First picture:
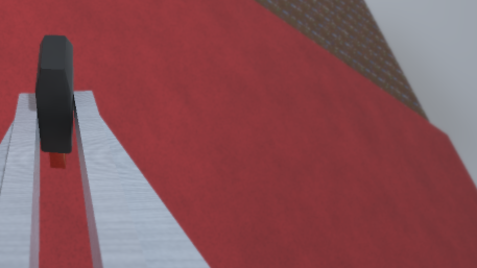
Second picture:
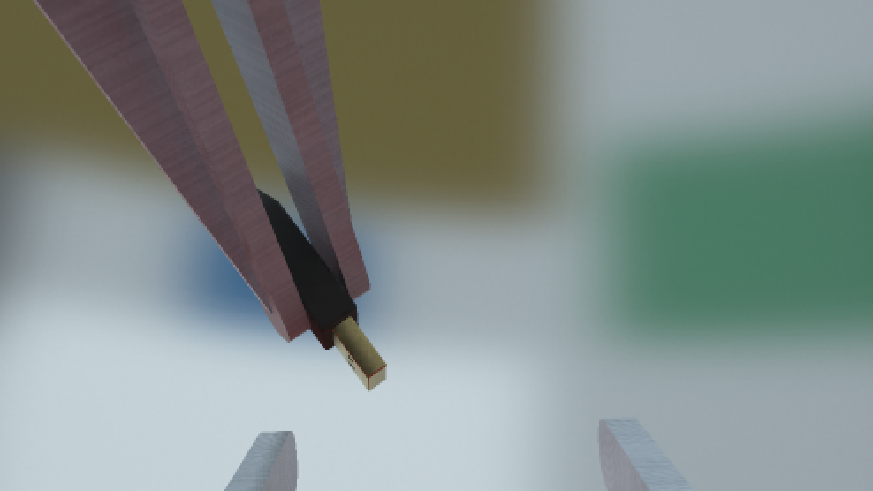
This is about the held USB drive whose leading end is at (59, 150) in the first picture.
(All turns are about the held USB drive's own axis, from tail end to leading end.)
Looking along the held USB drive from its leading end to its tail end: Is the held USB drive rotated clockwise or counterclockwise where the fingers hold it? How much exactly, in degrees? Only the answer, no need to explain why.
6.2° counterclockwise
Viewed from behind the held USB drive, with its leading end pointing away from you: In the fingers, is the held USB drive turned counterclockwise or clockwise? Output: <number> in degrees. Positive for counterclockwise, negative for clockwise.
-6.2
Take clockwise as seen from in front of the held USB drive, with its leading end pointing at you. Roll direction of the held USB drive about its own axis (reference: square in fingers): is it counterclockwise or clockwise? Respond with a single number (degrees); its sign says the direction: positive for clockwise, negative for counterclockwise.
-6.2
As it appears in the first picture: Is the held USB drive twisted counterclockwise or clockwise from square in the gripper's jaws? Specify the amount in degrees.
6.2° clockwise
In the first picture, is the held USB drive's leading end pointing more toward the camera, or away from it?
Away
